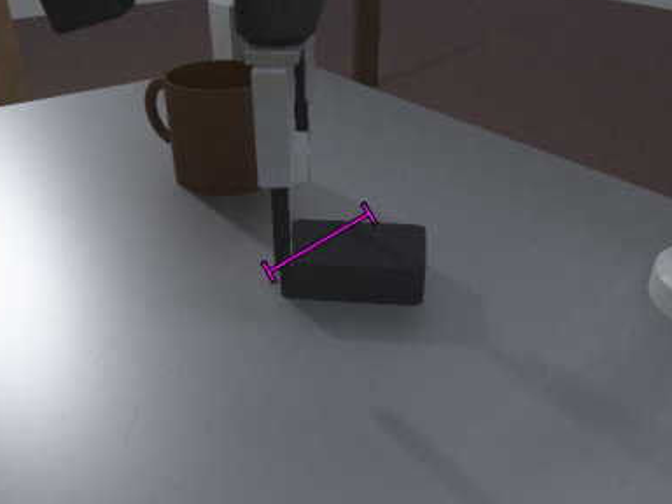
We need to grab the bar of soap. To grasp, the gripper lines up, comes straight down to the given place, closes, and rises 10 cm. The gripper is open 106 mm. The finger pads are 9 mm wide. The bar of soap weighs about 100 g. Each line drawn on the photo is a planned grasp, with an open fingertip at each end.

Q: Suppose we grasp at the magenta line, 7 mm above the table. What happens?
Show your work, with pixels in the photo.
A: Open fingertips: (268, 272) and (369, 213)
Way in: clear.
The fingers overlap it by 18 mm from their tips.
They meet a corner or a slope.
That's too steep for friction to hold.
Answer: It slips out as the fingers close.
